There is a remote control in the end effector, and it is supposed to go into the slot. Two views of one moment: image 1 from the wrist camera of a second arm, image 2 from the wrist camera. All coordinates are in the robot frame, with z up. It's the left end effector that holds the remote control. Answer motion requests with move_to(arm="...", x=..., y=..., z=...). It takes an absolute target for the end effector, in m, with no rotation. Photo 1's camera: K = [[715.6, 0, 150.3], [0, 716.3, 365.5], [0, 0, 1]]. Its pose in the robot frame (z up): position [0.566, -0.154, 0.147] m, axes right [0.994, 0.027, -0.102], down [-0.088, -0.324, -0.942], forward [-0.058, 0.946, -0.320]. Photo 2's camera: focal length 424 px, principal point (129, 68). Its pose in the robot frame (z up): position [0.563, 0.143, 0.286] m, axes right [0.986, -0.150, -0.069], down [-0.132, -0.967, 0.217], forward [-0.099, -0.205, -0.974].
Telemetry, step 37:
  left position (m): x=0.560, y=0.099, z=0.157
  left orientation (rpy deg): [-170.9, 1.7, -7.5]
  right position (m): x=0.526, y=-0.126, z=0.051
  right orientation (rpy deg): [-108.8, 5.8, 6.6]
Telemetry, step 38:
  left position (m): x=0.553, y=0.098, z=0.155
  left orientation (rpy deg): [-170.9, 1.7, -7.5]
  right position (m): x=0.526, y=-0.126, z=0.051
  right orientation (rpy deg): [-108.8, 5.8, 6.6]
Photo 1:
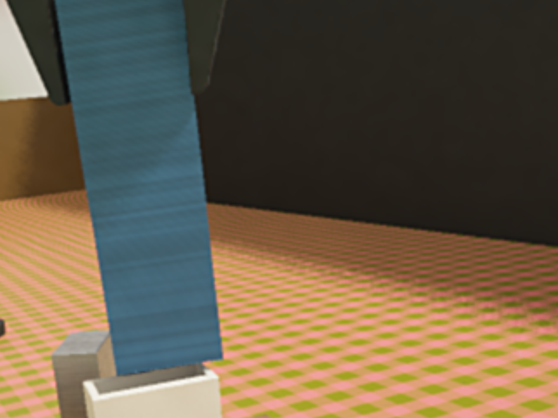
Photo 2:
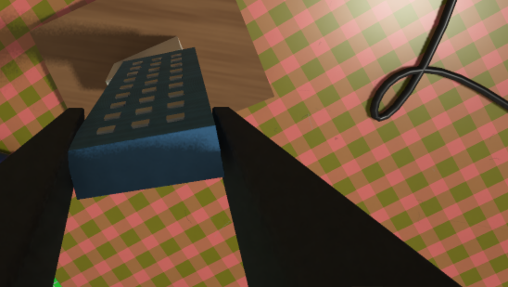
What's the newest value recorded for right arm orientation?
[-108.8, 5.8, 6.6]

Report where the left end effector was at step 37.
x=0.560, y=0.099, z=0.157

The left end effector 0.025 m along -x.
move_to(arm="left", x=0.528, y=0.098, z=0.155)
